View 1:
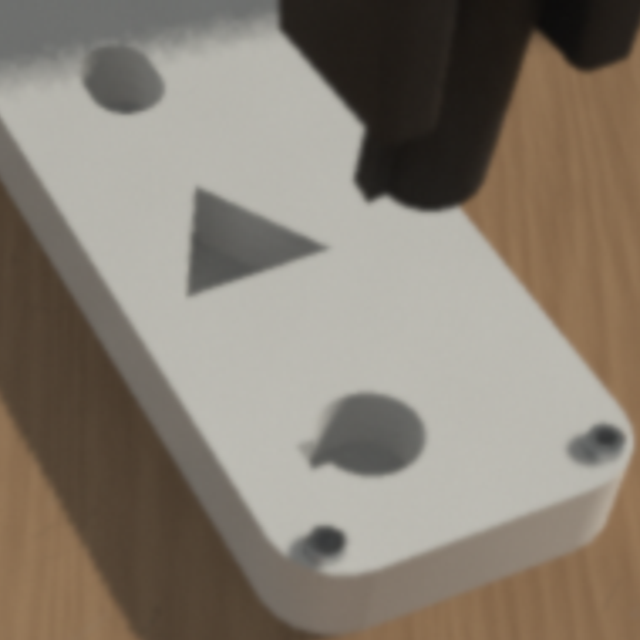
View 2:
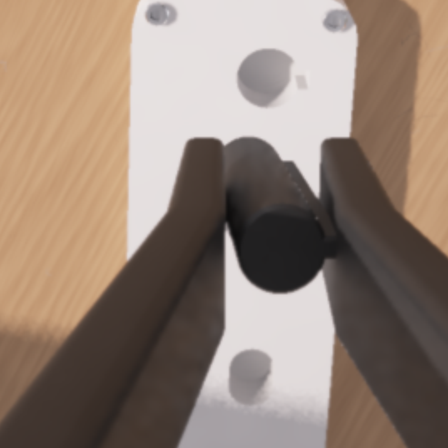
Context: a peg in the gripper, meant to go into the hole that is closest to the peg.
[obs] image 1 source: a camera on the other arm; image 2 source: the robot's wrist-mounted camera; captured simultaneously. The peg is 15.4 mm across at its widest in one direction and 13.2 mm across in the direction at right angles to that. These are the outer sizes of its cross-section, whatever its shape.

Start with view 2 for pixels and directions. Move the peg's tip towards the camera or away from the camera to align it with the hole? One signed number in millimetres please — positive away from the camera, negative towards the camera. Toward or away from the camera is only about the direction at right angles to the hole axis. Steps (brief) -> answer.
View 2: tip at (247, 169), hole at (268, 78)
View 1: tip at (427, 166), hole at (369, 434)
Let g be the gap along the axis, d the offset away from view 2's camera, and s the offset to the right in view 2
s ≈ -6.5 mm
In view 2 it looks 16.4 mm out along the axis: 0.35 g + 0.93 d + 0.04 s = 16.4
In view 1 it looks 29.3 mm out along the axis: 0.7 g + 0.5 d - 0.51 s = 29.3
Solving: g = 33.3 mm, d = 5.4 mm
Final answer: -5.4
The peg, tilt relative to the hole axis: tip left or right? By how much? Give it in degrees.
left, 6°
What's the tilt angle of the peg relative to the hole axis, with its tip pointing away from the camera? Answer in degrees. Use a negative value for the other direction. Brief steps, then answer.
If it were straight, the peg would be seen about 26° from end-on
It's seen about 16° from end-on
Its back end leans 26 - 16 = 10° towards the camera, so its tip points away from the camera
Final answer: 10
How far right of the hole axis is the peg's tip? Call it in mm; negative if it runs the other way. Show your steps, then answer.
Tip at (247, 169), hole at (268, 78)
Gap along the axis ≈ 33.6 mm
Pushed straight in, it lands at (242, 103)
Its miss has a component of 28.7 px left
Scale that way ≈ 4.44 px/mm
Offset = 28.7 / 4.44 = 6.5 mm
Final answer: -6.5
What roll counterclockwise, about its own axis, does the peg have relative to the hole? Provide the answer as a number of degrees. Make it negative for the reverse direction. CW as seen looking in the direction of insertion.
2
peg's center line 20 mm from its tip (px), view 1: (465, 27)
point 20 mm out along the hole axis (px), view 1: (392, 311)
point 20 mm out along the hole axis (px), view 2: (273, 112)
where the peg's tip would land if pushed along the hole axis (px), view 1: (385, 388)
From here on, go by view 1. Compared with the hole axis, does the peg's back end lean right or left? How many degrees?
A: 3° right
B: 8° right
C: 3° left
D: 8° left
A
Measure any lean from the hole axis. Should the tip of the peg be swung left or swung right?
It should be swung right.
